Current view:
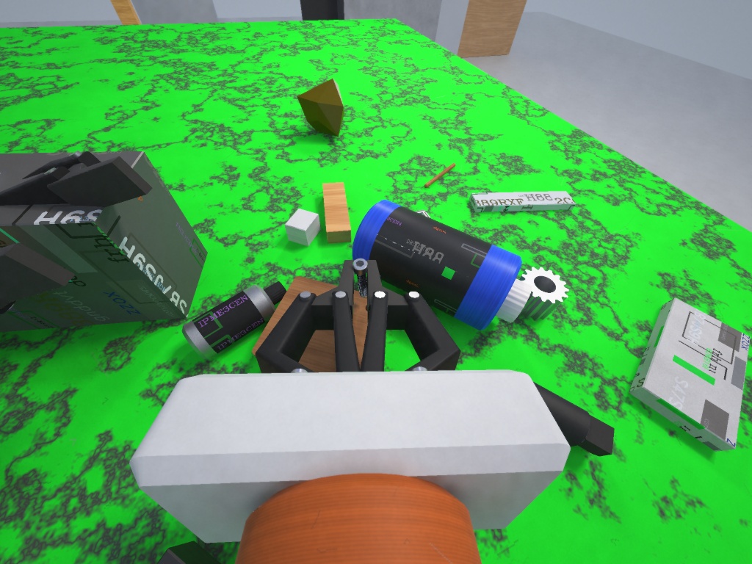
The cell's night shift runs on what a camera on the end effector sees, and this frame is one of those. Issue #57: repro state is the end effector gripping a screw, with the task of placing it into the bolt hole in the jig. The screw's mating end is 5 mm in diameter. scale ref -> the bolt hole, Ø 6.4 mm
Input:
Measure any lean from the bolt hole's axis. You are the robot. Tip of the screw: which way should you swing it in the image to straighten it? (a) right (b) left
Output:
b

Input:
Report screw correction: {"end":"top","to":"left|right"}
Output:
{"end":"top","to":"right"}

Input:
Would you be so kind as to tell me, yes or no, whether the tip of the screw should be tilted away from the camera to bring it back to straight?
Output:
No

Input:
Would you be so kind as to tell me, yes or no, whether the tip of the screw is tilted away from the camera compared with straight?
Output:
Yes

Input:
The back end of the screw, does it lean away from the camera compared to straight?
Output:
No

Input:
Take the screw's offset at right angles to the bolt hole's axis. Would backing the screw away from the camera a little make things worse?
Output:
Yes

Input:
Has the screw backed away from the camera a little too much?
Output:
Yes

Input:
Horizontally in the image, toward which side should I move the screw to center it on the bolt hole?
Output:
The right.

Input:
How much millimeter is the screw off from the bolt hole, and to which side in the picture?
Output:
4.4 mm to the left

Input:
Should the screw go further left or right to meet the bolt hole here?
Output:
right
